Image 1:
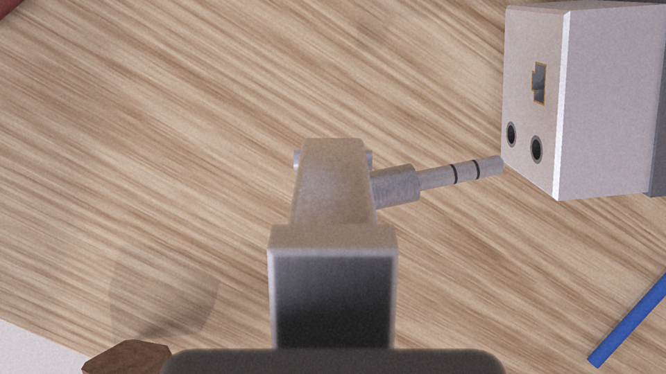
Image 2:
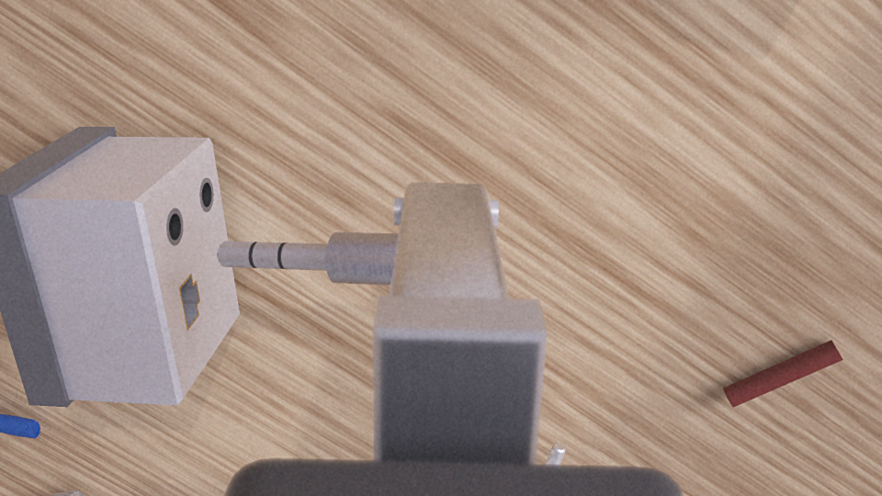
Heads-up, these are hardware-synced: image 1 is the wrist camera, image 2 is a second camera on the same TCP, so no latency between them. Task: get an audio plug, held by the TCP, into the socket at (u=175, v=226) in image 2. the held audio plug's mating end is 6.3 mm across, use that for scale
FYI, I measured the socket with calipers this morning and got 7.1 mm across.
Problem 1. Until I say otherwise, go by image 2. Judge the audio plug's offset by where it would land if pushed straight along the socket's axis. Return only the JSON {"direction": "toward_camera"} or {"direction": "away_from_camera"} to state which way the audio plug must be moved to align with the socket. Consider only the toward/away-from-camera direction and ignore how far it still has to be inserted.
{"direction": "away_from_camera"}
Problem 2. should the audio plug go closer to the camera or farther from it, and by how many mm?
farther from the camera, 12 mm
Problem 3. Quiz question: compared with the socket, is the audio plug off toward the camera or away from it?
Toward it
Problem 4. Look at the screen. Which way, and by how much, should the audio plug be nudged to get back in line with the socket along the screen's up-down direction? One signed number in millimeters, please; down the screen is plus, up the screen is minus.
-7 mm
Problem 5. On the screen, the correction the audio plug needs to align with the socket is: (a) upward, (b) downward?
(a) upward
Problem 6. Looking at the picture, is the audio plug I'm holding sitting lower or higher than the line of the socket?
lower
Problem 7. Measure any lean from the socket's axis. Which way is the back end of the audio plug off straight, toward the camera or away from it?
Toward the camera, by 9°.
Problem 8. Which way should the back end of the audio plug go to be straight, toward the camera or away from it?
Away from the camera, by 9°.
